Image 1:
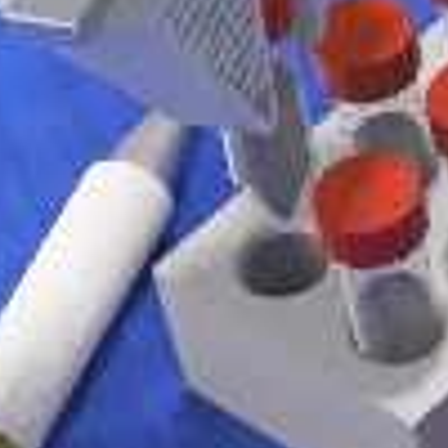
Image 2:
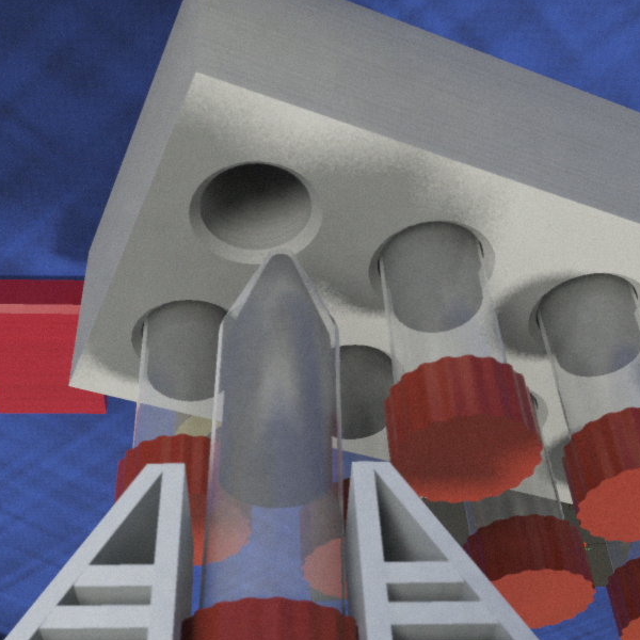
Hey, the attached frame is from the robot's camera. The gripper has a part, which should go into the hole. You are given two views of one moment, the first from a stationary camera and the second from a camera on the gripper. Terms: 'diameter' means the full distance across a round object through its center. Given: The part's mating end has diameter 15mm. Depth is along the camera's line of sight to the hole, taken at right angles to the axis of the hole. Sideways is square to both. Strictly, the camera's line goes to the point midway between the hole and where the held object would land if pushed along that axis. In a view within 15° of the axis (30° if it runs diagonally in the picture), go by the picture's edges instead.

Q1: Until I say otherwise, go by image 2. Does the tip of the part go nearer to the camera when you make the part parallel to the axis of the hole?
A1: No

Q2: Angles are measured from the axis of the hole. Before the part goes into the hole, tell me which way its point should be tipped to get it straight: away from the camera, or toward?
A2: Away

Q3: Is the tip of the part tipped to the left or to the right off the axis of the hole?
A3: Right

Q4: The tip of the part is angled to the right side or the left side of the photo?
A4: It is angled to the right side.

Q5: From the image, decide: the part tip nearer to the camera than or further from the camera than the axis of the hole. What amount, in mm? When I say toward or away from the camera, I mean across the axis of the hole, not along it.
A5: Further, 0.3 mm
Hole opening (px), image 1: [285, 259]
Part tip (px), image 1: [285, 214]
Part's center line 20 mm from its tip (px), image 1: [269, 141]
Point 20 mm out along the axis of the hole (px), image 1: [264, 182]
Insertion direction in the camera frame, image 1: [0.04, 0.74, 0.67]
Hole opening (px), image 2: [255, 215]
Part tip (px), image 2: [281, 257]
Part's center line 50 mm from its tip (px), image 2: [272, 612]
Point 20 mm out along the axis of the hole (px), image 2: [257, 319]
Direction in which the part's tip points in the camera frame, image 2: [0.02, -0.78, 0.63]
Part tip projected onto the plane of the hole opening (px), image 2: [279, 216]
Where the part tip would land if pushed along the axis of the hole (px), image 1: [294, 245]
